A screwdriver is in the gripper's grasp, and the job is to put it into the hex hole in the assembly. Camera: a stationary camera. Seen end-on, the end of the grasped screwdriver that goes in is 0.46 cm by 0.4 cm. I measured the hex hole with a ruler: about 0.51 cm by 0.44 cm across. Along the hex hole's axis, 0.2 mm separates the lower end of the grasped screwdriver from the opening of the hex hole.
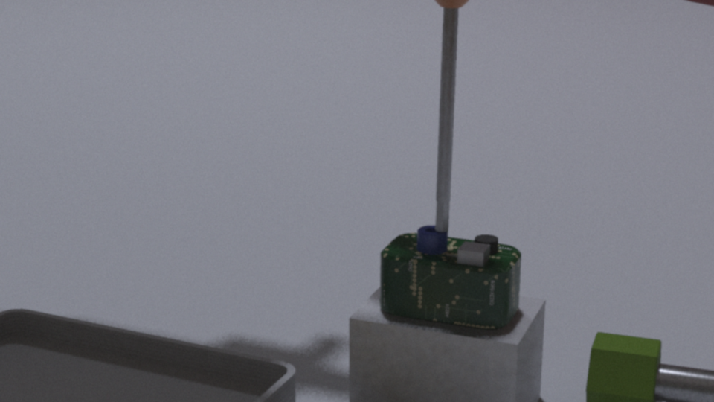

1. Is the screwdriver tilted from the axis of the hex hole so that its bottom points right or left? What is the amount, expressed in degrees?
1° left
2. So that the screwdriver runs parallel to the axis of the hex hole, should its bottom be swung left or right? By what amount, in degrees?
1° right
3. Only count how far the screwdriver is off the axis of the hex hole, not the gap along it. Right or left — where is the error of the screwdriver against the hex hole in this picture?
Right
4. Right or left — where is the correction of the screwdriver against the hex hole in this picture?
Left
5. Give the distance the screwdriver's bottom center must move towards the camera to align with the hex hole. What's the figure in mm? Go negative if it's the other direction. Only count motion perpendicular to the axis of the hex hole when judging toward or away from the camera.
-0.9
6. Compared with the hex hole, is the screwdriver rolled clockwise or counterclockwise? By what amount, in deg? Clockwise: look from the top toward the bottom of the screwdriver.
Hard to tell from this view: probably between 32° clockwise and 1° counterclockwise. I'd look again from closer, or from another side.
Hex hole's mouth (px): (432, 229)
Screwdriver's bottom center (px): (441, 230)
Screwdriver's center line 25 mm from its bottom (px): (444, 154)
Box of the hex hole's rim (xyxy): [425, 227, 440, 232]
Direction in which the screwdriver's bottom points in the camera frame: [-0.02, 0.95, 0.32]
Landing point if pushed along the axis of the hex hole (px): (441, 230)
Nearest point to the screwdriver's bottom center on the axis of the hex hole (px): (432, 229)
